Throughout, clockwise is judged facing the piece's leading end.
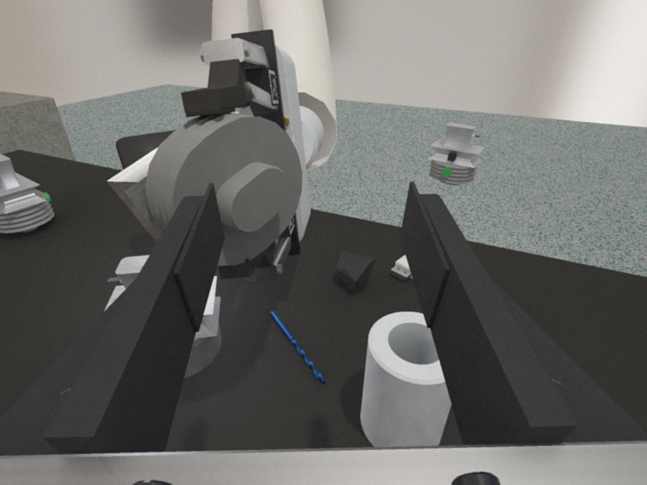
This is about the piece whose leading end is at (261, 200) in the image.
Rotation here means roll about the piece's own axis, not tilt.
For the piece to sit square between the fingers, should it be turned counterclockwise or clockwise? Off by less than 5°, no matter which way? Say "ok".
Clockwise
